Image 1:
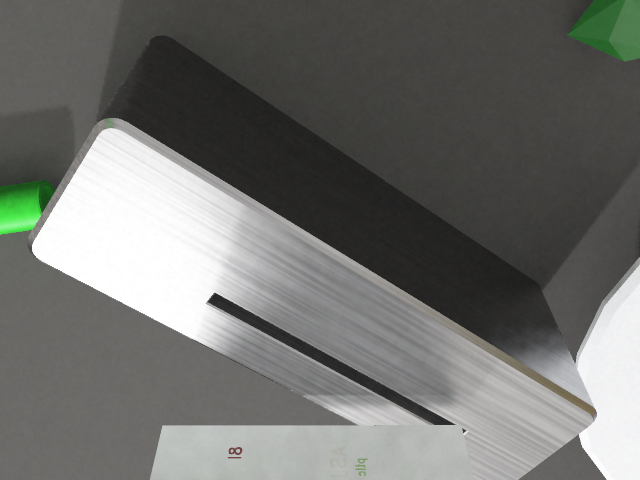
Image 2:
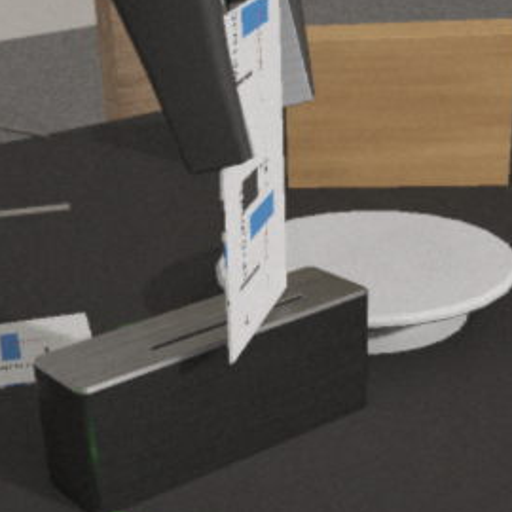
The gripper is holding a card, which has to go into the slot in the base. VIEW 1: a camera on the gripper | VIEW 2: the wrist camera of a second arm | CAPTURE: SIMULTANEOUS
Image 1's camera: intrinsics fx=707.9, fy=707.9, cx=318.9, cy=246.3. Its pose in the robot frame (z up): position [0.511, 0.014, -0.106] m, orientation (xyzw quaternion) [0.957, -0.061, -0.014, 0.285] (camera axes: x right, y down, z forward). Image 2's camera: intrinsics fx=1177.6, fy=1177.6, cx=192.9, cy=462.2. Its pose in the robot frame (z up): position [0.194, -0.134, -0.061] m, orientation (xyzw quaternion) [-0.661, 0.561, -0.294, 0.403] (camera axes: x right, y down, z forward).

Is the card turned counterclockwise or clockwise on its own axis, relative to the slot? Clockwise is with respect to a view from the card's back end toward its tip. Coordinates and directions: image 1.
counterclockwise

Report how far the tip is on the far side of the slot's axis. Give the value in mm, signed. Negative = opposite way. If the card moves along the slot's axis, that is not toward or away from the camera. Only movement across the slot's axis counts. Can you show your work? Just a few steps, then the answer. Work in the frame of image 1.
Image 1: tip at (312, 426), slot at (346, 372)
Image 2: tip at (259, 322), slot at (230, 320)
Let g be the gap along the axis, d the offset away from image 1's camera, and s the offset to the right in image 1
s ≈ -6.3 mm
In image 1 it looks 9.4 mm out along the axis: 0.68 g + 0.73 d + 0.03 s = 9.4
In image 2 it looks -1.1 mm out along the axis: 0.92 g - 0.11 d + 0.38 s = -1.1
Solving: g = 2.7 mm, d = 10.6 mm
Answer: 10.6

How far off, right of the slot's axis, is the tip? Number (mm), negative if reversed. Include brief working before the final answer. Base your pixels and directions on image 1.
Tip at (312, 426), slot at (346, 372)
Gap along the axis ≈ 2.8 mm
Pushed straight in, it lands at (312, 414)
Its miss has a component of 34.9 px left
Scale that way ≈ 5.54 px/mm
Offset = 34.9 / 5.54 = 6.3 mm
Answer: -6.3
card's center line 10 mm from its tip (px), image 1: (312, 471)
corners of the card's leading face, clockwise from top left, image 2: (282, 288), (285, 289), (234, 361), (231, 361)
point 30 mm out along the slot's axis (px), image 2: (225, 221)
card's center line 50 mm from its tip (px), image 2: (253, 146)
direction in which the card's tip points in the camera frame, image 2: [0.06, 0.86, 0.50]
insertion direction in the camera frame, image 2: [0.06, 0.86, 0.50]
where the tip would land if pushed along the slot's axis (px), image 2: (260, 331)
